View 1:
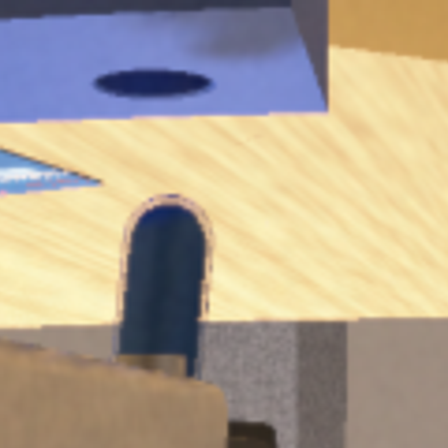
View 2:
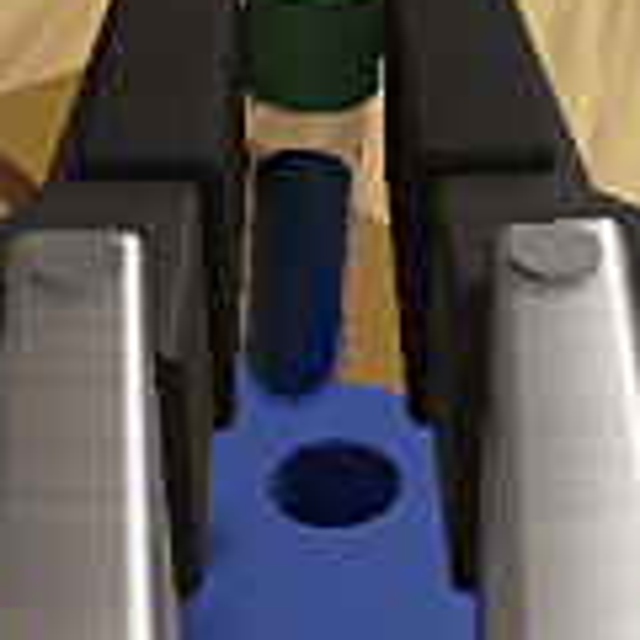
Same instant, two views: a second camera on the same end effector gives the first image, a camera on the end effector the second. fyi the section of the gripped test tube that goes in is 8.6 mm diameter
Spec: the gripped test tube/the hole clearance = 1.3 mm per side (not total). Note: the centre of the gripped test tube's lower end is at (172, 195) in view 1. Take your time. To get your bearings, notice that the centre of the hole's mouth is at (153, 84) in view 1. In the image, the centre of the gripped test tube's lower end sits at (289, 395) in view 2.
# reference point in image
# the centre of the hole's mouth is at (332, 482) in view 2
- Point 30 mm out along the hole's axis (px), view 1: (150, 392)

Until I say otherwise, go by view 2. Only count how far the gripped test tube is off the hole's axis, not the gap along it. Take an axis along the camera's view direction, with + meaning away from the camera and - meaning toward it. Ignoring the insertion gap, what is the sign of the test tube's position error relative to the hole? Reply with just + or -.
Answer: -

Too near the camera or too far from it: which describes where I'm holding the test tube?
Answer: Too near the camera.
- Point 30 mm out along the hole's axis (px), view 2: (326, 198)
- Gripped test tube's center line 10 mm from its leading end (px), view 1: (162, 300)

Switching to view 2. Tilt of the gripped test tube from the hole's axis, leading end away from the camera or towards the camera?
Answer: Away

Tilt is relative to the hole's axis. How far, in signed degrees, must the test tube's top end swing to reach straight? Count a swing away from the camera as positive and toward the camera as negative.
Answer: +3°
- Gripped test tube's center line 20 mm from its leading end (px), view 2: (301, 201)
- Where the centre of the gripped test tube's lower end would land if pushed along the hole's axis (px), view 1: (174, 76)
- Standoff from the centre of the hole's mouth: 11.7 mm

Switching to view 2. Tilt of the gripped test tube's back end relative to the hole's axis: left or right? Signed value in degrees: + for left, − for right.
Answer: -4
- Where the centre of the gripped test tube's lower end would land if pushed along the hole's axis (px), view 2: (293, 497)

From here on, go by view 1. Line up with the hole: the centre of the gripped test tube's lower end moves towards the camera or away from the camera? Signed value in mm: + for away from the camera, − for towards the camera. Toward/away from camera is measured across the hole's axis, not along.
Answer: 3.5

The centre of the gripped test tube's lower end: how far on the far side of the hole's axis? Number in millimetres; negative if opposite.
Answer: -3.5
